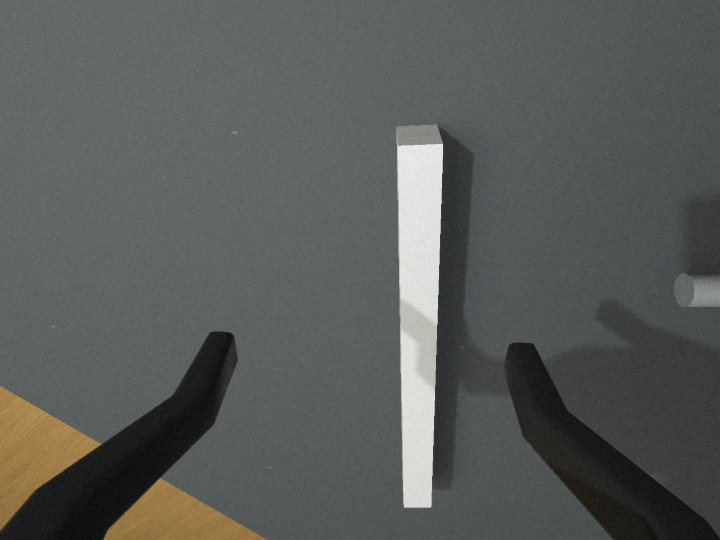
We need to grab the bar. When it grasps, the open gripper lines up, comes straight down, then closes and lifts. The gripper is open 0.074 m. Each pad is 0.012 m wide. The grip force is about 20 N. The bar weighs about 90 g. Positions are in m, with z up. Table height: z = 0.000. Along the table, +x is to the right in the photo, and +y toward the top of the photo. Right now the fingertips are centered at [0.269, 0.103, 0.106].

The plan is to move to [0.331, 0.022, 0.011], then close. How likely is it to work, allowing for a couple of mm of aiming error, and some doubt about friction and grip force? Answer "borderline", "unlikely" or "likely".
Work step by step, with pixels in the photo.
Open fingertips: [421, 349] and [564, 354]
Their height above the table: 0.011 m
Way in: a finger hits the bar at [419, 376].
Answer: unlikely

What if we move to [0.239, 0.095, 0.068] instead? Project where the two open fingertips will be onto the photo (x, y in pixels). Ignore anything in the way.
[182, 291] and [392, 299]

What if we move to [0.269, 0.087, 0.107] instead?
[242, 389] and [497, 399]

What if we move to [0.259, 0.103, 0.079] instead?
[228, 291] and [457, 299]

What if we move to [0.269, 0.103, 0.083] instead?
[254, 300] and [490, 308]
